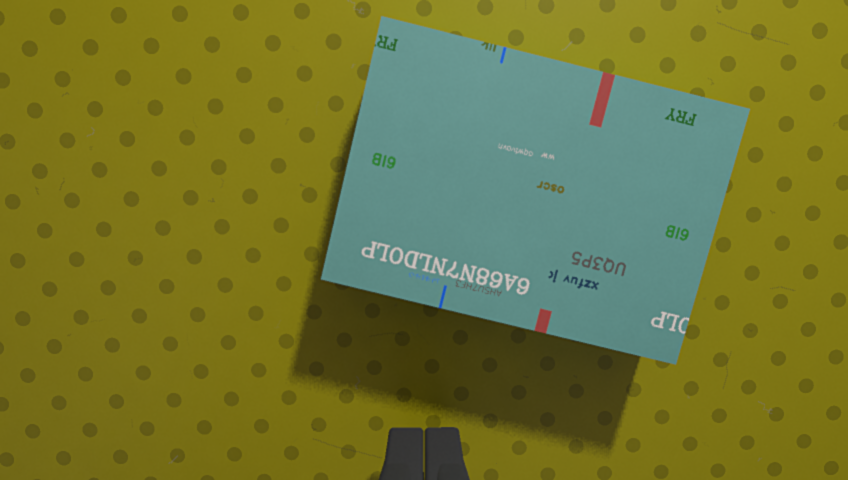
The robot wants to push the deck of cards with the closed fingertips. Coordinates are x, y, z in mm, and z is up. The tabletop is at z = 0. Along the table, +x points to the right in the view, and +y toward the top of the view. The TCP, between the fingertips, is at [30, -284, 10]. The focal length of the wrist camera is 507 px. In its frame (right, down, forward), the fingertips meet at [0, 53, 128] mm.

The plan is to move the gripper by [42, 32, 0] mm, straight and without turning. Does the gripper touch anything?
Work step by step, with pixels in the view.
Path of the gripper's tip: [424, 449] to [594, 323]
Height above the table: 10 mm to 10 mm
After 38 mm, a finger hits the deck of cards at [588, 342].
Answer: Yes.
